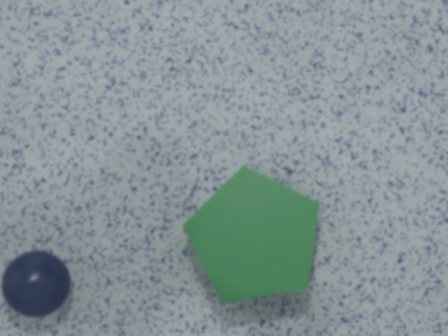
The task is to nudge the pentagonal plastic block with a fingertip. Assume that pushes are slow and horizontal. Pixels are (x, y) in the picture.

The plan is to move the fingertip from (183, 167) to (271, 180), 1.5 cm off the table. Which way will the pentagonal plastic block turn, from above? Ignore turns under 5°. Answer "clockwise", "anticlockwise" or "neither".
clockwise
